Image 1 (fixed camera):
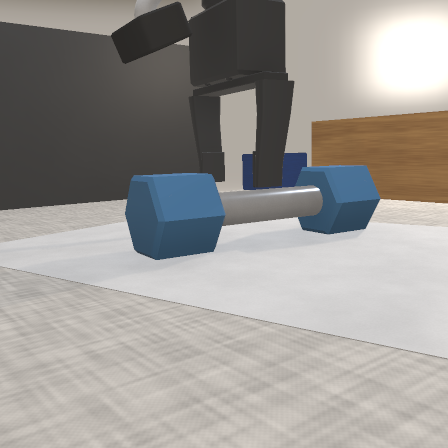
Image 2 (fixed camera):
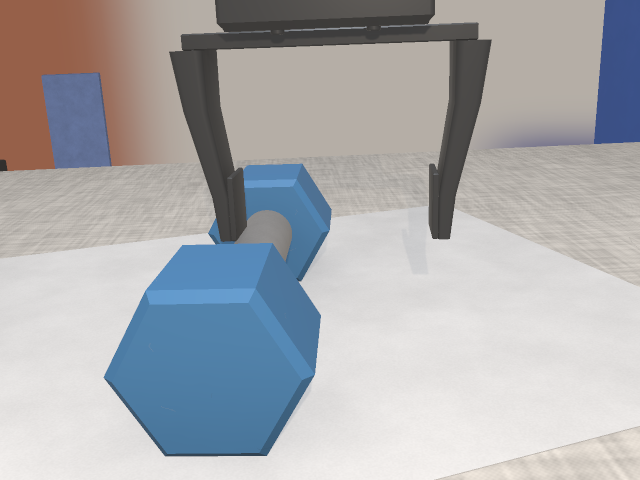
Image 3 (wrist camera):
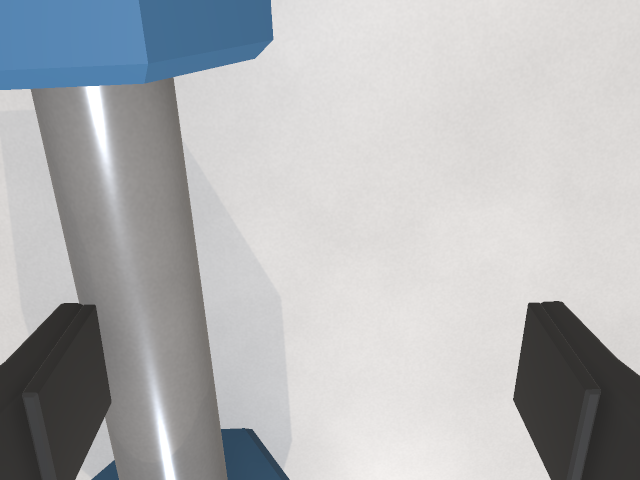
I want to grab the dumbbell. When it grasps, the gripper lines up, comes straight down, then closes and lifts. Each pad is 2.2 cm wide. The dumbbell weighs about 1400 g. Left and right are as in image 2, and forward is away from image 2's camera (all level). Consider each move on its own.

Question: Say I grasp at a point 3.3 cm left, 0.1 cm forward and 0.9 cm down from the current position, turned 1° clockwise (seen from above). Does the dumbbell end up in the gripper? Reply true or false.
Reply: false

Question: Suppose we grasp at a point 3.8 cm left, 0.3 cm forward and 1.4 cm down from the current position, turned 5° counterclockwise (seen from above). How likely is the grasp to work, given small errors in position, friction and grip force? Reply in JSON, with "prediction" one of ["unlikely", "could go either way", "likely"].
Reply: {"prediction": "could go either way"}

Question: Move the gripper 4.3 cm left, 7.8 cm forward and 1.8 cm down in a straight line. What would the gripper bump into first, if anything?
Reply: The dumbbell
